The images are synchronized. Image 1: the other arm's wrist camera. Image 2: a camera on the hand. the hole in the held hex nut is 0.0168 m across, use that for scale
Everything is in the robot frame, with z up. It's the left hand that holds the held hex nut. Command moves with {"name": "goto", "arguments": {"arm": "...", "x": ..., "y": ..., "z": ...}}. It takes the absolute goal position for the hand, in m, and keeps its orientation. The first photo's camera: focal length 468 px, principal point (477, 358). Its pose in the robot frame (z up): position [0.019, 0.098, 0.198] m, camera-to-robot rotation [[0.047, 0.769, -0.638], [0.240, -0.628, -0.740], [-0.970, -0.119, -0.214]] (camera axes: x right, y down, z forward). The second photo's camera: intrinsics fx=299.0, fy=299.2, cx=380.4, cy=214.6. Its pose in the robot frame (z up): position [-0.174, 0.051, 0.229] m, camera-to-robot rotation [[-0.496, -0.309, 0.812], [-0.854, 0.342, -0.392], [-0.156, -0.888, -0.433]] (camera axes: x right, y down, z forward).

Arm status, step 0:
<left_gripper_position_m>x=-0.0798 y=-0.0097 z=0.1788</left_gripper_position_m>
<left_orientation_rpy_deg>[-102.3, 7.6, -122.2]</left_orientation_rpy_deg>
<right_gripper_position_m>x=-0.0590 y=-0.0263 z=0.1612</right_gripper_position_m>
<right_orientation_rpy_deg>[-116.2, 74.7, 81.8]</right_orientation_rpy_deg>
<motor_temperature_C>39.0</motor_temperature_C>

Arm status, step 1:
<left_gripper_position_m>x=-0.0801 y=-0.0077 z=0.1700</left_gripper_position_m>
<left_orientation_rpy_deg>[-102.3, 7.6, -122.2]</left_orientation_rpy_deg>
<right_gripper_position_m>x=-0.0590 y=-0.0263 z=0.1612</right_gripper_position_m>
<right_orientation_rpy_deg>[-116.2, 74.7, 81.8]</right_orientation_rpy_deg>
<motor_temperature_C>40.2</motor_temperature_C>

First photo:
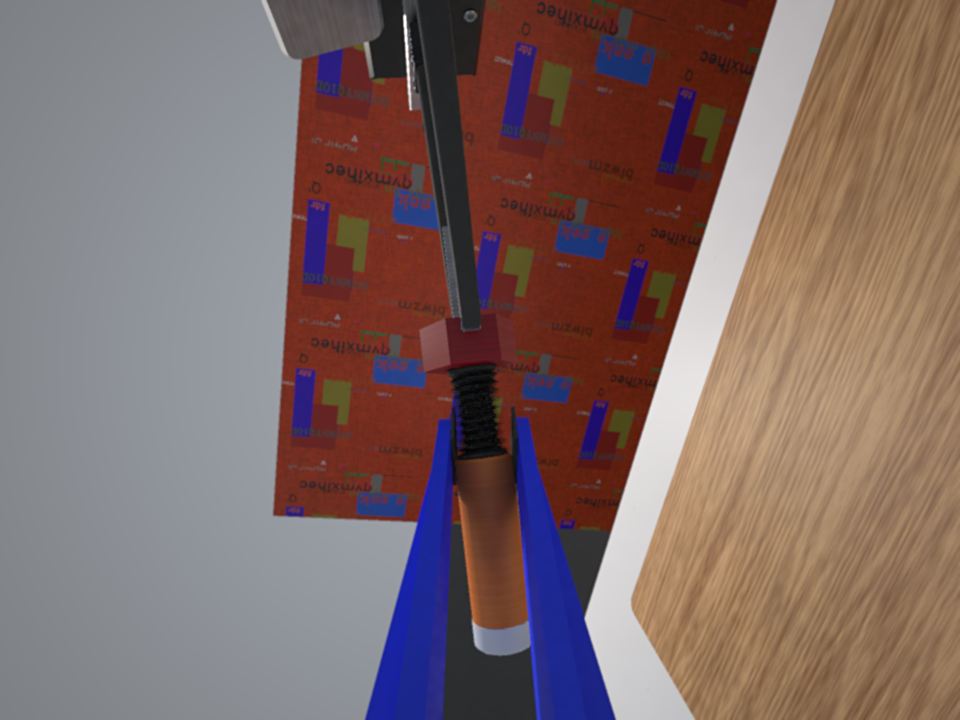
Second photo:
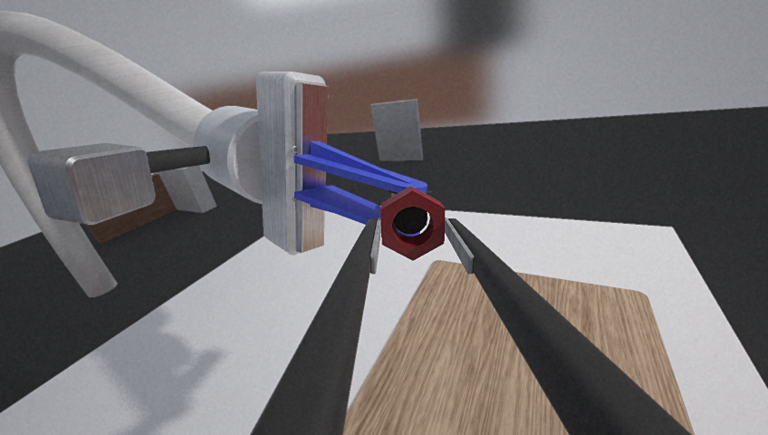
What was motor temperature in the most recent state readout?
40.2 C
